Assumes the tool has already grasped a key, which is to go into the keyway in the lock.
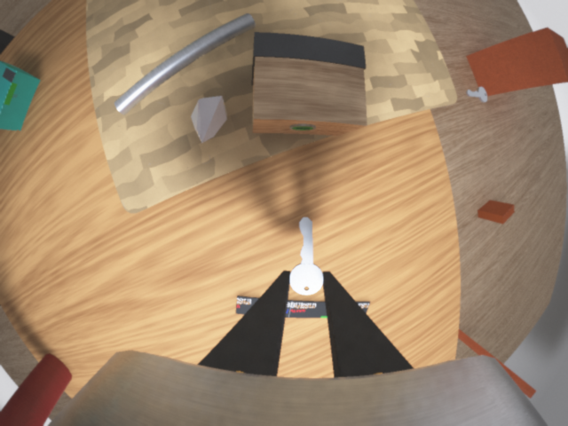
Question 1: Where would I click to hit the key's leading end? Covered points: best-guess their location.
x=305, y=217
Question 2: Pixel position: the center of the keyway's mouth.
x=302, y=128
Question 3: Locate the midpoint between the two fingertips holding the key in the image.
x=306, y=275
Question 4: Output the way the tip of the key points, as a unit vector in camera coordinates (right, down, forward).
[-0.03, -1.00, -0.03]
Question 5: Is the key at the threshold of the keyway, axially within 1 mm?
No
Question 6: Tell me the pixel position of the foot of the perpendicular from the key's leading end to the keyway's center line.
x=302, y=213
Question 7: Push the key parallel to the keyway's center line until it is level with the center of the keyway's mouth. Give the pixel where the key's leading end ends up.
x=305, y=124
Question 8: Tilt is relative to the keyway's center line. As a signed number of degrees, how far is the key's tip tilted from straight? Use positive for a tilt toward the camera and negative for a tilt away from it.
-7.7°
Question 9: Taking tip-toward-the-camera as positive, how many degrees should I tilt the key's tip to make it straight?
7.7 degrees
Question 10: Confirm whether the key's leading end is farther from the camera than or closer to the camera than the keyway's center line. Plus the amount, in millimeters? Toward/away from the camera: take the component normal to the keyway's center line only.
Unclear from this view: somewhere between 20 mm closer and 4 mm closer. A closer look or another angle would help.
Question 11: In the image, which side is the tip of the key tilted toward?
Left
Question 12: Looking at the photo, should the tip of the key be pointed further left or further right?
It should be pointed further right.
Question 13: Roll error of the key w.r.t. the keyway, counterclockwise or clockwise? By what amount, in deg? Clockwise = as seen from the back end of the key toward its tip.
Hard to tell from this view: somewhere between 8.0° counterclockwise and 43.0° counterclockwise. A closer look or another angle would help.
